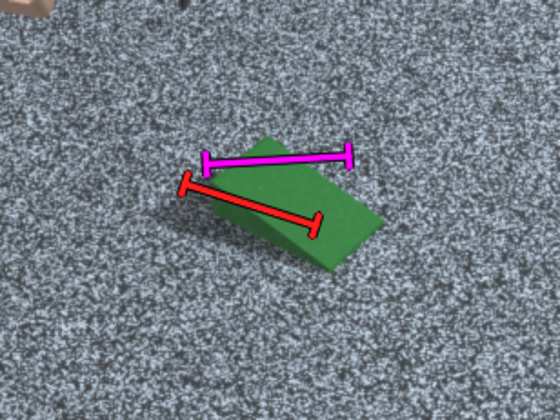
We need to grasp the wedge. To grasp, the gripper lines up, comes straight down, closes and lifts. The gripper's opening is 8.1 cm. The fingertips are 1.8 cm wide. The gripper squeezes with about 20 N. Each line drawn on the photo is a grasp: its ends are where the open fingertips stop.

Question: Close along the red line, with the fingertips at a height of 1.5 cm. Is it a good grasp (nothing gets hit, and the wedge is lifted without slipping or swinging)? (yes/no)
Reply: no
